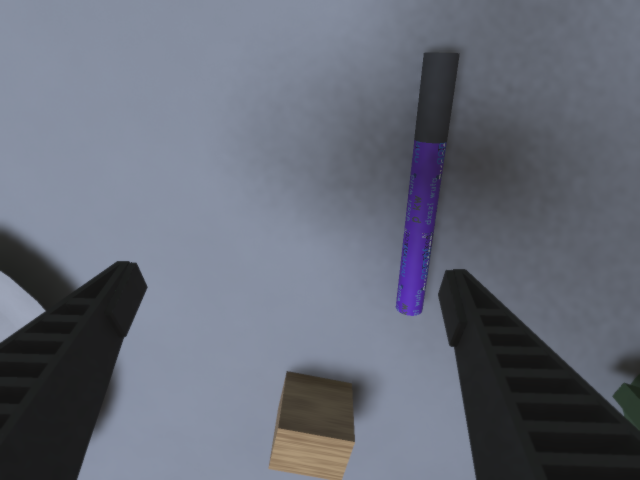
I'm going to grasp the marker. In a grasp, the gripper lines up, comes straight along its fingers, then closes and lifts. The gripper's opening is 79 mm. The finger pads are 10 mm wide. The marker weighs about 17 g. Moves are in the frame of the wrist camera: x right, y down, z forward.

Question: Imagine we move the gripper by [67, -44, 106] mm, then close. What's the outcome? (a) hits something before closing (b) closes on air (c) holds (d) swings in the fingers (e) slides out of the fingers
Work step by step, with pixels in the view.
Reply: Open fingertips: [357, 174] and [508, 177]
Their height above the table: 7 mm
Way in: clear.
The fingers overlap it by 11 mm from their tips.
Width at the pads: 15 mm
Once gripped, the pads press on it head-on.
Weight: about 17 g
Center of mass: [423, 196]
The pads can hold that.
Answer: c
